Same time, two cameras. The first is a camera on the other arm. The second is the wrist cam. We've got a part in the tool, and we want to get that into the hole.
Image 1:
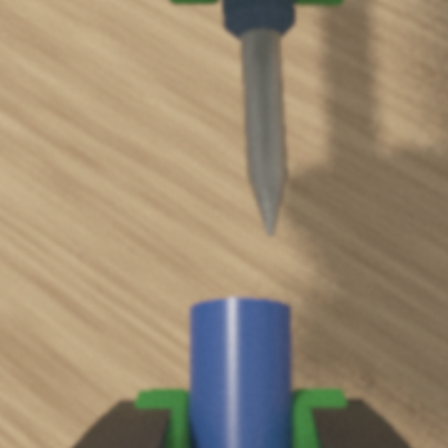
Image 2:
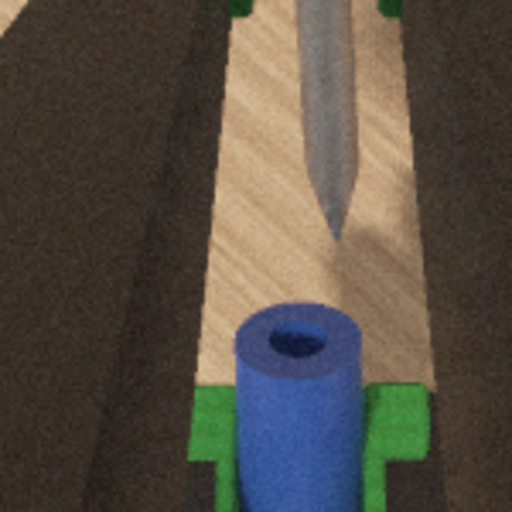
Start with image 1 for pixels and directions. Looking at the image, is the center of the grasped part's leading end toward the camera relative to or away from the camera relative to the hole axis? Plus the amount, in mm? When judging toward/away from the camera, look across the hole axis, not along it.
Away, 2.0 mm

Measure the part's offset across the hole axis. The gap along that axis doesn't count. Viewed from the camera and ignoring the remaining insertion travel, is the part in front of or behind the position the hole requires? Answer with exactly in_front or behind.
behind

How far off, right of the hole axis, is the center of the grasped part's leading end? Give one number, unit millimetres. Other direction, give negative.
3.6

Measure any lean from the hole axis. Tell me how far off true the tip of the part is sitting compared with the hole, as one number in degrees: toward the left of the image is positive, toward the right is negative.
-2°

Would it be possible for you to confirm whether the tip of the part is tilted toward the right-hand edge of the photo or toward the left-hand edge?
It is tilted toward the right-hand edge.
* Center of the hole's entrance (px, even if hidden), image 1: [240, 308]
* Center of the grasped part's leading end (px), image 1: [270, 236]
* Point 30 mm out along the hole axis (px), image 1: [239, 65]
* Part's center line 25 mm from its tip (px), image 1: [260, 38]
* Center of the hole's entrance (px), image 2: [298, 339]
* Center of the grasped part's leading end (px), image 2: [336, 239]
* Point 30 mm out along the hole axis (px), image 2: [292, 42]
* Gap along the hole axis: 9.3 mm
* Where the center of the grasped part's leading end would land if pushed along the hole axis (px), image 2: [337, 326]
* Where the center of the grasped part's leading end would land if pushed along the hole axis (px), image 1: [271, 312]
